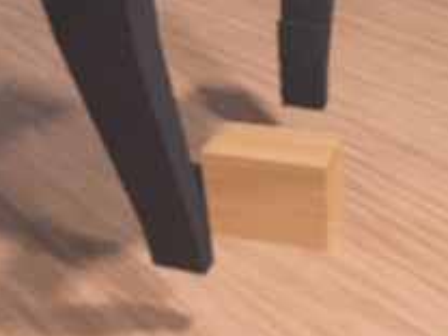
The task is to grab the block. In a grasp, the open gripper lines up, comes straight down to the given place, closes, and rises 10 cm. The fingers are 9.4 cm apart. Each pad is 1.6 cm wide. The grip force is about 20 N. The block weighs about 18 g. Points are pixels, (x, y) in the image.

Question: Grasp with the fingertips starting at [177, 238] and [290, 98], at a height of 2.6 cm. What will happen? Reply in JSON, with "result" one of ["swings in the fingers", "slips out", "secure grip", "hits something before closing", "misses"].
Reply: {"result": "secure grip"}
